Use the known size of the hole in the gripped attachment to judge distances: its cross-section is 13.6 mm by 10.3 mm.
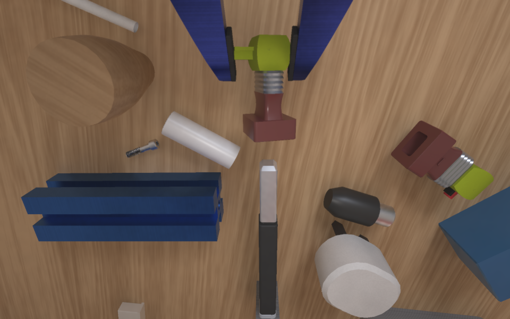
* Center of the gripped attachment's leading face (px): (267, 135)
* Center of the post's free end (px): (268, 162)
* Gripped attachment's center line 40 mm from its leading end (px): (268, 52)
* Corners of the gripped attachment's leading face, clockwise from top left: (242, 131), (279, 129), (296, 139), (254, 142)
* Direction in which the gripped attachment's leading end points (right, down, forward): [0.01, 0.95, 0.31]
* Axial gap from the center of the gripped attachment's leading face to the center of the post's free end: 14.2 mm
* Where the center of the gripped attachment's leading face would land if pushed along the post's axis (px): (267, 160)
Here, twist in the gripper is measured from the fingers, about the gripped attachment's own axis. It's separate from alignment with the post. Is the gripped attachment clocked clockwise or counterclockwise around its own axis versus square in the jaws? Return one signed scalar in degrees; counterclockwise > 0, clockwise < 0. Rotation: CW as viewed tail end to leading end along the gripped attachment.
17
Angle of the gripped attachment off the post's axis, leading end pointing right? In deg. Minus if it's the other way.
0
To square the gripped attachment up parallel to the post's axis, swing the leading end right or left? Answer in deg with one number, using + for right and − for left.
0
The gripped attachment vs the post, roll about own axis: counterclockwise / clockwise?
Counterclockwise
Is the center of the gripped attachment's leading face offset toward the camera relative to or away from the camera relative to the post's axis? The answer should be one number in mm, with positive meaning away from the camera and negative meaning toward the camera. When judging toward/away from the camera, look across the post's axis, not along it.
2.6
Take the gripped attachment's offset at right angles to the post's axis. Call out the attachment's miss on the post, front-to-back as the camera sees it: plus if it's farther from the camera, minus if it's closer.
+2.6 mm
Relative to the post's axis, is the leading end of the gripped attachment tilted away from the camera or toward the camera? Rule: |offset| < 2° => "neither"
Toward
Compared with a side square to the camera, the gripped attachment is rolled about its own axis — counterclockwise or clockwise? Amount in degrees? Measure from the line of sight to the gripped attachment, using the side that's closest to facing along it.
Counterclockwise, 18°
